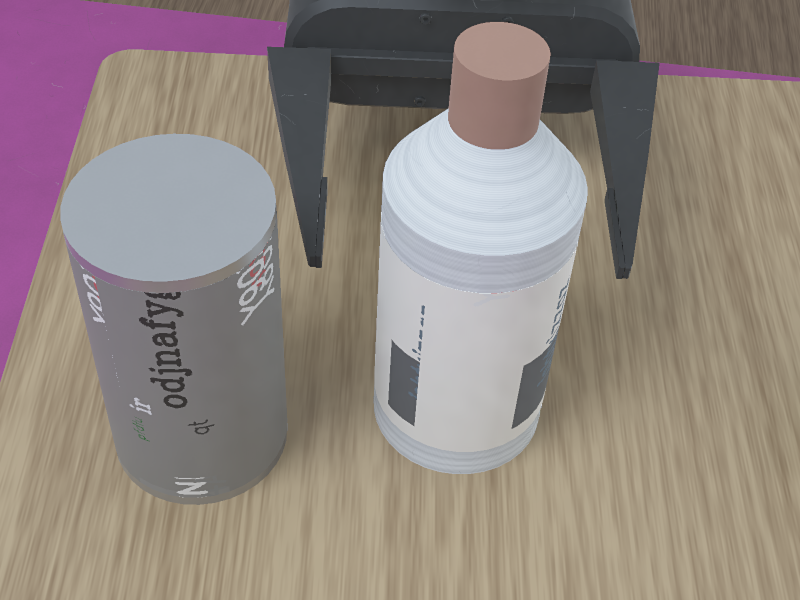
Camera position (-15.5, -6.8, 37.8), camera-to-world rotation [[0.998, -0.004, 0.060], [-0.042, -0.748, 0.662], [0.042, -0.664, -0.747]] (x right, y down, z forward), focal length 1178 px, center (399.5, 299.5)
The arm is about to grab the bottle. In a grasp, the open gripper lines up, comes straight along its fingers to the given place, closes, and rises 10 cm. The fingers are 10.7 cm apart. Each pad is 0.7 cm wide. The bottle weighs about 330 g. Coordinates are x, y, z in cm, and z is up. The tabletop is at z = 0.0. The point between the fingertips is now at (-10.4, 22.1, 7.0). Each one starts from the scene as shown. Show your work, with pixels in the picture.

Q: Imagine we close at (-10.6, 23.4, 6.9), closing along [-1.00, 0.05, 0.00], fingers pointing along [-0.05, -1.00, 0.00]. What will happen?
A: Open fingertips: (316, 236) and (607, 247)
Their height above the table: 6.9 cm
Way in: clear.
The fingers overlap it by 1.1 cm from their tips.
They meet a corner or a slope.
That's too steep for friction to hold.
Answer: It slips out as the fingers close.

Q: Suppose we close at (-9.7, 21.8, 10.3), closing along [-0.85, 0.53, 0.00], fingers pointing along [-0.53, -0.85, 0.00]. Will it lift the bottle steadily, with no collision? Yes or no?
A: Open fingertips: (363, 150) and (647, 267)
Their height above the table: 10.3 cm
Way in: clear.
The fingers overlap it by 2.4 cm from their tips.
Width at the pads: 6.2 cm
Once gripped, the pads press on it about 20° from head-on.
Weight: about 330 g
Center of mass: (471, 286)
The pads can hold that.
Answer: Yes

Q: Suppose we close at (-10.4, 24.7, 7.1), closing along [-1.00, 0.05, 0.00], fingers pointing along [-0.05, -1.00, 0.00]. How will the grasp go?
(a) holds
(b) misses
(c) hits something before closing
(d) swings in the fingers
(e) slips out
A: Open fingertips: (322, 210) and (608, 221)
Their height above the table: 7.1 cm
Way in: clear.
Between the pads: nothing. They close 0.2 cm short of it.
Answer: b

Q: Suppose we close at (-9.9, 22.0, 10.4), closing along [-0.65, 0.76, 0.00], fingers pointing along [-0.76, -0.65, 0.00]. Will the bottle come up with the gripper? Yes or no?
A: Open fingertips: (388, 120) and (615, 288)
Their height above the table: 10.4 cm
Way in: clear.
The fingers overlap it by 2.3 cm from their tips.
Width at the pads: 6.1 cm
Once gripped, the pads press on it about 20° from head-on.
Weight: about 330 g
Center of mass: (471, 286)
The pads can hold that.
Answer: Yes

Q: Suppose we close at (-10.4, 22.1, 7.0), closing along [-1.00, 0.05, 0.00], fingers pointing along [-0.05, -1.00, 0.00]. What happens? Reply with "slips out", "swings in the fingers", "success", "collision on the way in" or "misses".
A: Open fingertips: (321, 262) and (617, 273)
Their height above the table: 7.0 cm
Way in: clear.
The fingers overlap it by 2.4 cm from their tips.
Width at the pads: 6.2 cm
Once gripped, the pads press on it about 20° from head-on.
Weight: about 330 g
Center of mass: (471, 286)
The pads can hold that.
Answer: success
